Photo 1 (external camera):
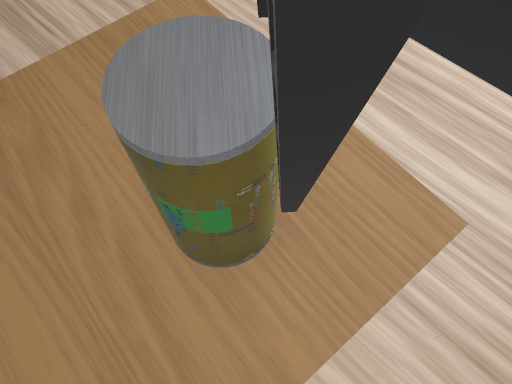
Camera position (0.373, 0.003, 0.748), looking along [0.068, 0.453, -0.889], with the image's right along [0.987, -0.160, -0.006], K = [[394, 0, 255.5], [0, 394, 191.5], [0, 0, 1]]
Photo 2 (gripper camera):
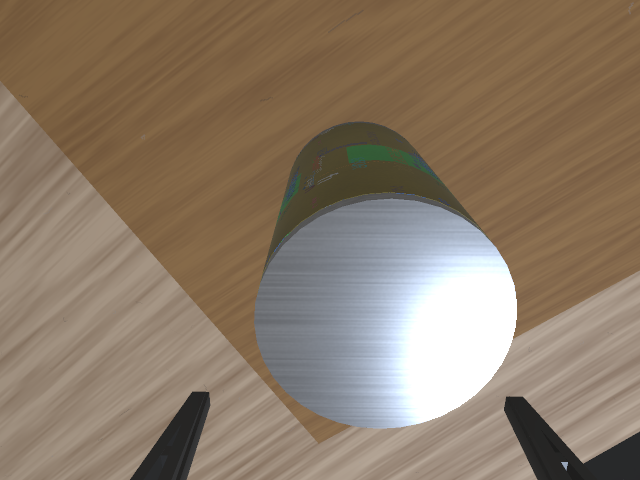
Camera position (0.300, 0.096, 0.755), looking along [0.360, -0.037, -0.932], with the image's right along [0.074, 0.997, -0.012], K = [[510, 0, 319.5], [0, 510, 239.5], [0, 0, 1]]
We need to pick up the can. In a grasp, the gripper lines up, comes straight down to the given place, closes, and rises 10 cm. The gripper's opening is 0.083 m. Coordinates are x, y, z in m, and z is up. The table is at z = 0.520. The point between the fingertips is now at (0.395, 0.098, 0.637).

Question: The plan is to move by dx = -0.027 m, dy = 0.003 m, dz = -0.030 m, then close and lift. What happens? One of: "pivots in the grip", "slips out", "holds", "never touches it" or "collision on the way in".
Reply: holds
